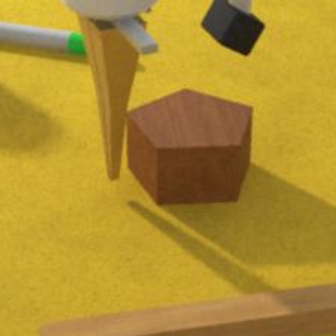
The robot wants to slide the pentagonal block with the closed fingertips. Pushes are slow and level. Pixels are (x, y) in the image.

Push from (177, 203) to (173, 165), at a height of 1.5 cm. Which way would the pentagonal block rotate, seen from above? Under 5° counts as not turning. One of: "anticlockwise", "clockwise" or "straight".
clockwise
